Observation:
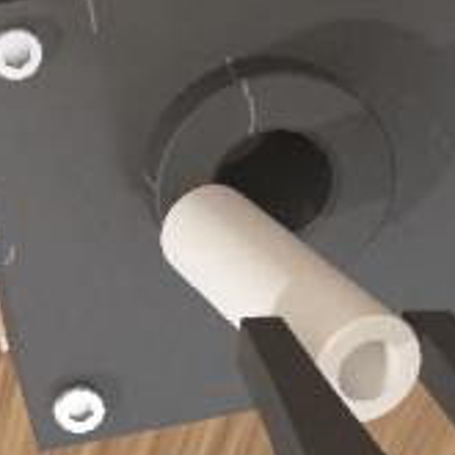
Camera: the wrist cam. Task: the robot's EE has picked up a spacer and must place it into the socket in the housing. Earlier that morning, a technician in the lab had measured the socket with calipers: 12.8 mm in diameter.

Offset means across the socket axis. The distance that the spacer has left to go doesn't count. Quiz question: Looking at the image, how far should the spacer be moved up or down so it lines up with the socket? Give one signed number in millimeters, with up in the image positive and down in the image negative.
+3.7 mm
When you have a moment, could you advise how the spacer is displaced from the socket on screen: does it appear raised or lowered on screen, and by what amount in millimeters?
Lowered, 3.7 mm
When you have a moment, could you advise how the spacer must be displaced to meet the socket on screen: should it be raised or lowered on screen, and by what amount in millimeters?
Raised, 3.7 mm
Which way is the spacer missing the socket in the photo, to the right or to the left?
It's missing it to the left.
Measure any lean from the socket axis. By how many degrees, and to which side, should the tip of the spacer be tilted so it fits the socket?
11° to the right
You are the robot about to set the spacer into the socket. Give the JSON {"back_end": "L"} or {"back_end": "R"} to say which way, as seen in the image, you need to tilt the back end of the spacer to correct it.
{"back_end": "L"}
